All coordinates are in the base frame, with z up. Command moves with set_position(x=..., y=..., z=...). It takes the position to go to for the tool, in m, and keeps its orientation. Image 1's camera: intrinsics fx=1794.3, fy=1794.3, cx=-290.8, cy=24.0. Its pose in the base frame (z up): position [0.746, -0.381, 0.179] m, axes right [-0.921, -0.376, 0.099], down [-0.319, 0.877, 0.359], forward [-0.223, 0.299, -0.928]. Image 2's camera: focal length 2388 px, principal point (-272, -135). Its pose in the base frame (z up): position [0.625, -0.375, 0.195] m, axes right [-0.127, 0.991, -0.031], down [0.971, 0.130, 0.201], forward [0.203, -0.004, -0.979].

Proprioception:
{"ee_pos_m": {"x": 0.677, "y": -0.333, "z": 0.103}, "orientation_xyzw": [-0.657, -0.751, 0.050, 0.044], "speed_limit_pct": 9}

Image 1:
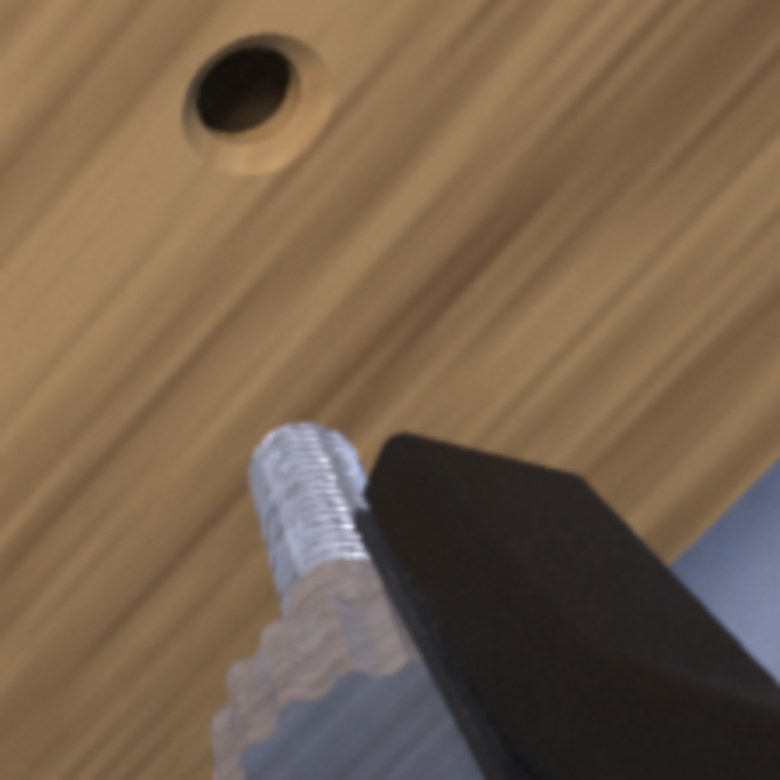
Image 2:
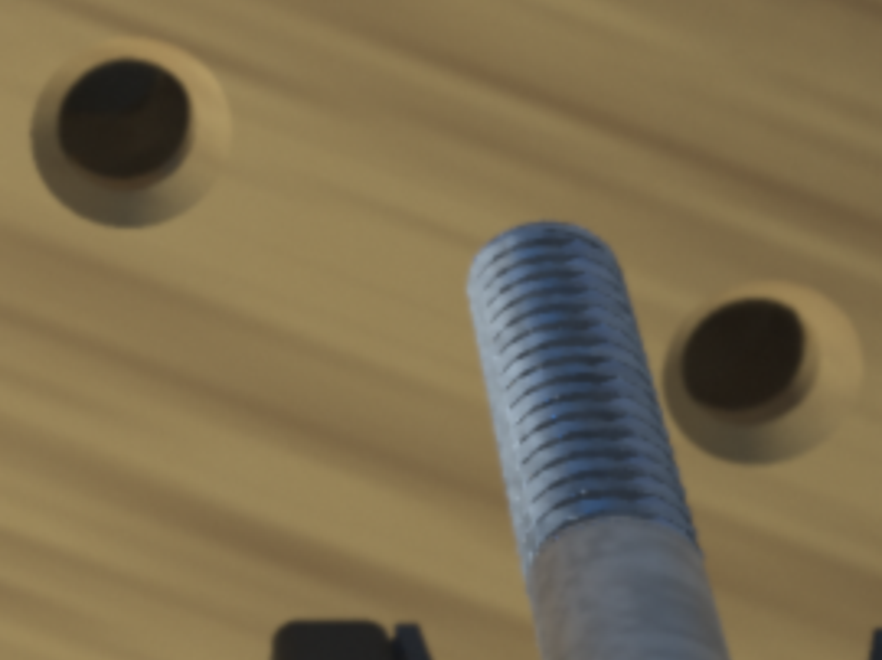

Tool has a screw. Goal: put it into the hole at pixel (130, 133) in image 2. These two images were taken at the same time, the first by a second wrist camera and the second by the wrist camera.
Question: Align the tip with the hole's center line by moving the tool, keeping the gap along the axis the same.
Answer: set_position(x=0.680, y=-0.351, z=0.103)
